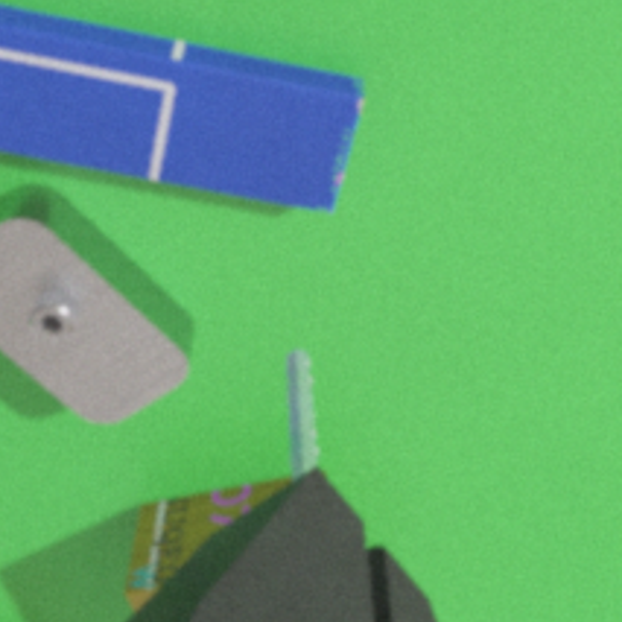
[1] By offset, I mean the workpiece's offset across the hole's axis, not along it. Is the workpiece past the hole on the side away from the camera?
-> No
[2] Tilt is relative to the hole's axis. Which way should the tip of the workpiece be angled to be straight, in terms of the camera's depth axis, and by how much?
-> Toward the camera, 12°
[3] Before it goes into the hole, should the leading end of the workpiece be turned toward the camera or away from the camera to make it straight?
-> toward
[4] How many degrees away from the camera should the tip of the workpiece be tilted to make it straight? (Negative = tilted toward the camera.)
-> -12°
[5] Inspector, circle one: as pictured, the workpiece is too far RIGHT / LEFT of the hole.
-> Right
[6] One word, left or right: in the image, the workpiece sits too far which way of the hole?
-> right
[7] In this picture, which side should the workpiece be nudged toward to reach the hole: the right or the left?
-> It should be nudged toward the left.
